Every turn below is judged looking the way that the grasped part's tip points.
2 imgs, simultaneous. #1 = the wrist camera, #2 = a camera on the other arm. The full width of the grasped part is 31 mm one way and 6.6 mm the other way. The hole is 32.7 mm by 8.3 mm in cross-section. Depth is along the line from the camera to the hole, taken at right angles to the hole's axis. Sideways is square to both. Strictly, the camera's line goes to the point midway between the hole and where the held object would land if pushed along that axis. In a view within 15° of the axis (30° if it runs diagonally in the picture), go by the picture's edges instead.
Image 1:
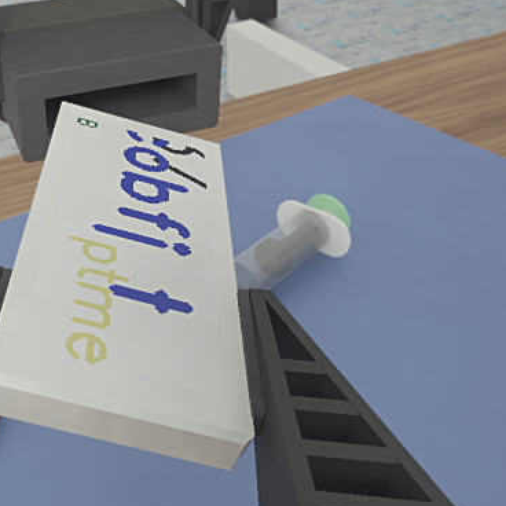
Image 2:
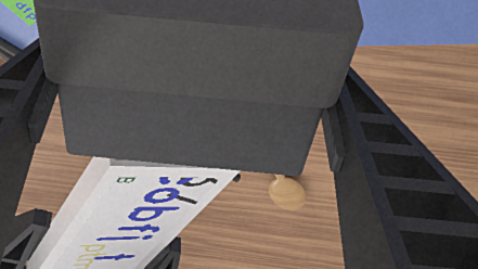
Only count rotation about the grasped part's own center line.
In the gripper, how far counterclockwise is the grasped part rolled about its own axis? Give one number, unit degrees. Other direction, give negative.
-12

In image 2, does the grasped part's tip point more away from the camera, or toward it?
toward
